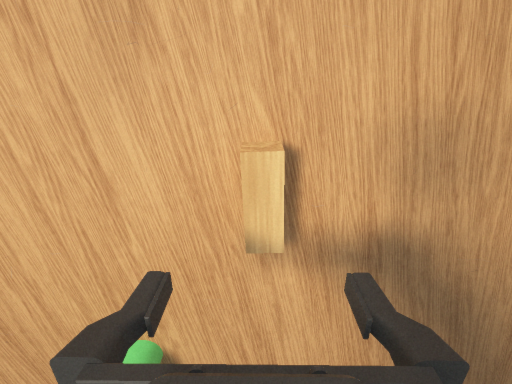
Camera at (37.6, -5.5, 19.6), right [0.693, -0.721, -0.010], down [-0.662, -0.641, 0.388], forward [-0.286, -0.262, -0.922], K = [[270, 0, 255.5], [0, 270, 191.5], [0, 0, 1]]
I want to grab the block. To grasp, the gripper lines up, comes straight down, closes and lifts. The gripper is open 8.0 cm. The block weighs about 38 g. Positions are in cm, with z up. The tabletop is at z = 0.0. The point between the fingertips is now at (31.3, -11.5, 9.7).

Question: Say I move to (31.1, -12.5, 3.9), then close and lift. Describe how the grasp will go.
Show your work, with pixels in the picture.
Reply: Open fingertips: (207, 231) and (326, 232)
Their height above the table: 3.9 cm
Way in: clear.
Between the pads: nothing. They close 0.9 cm short of it.
Answer: The fingers miss it, and close on air.

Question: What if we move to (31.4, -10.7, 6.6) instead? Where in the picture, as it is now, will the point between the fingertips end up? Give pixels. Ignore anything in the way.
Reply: (249, 235)

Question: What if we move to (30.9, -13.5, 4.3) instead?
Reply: (275, 246)
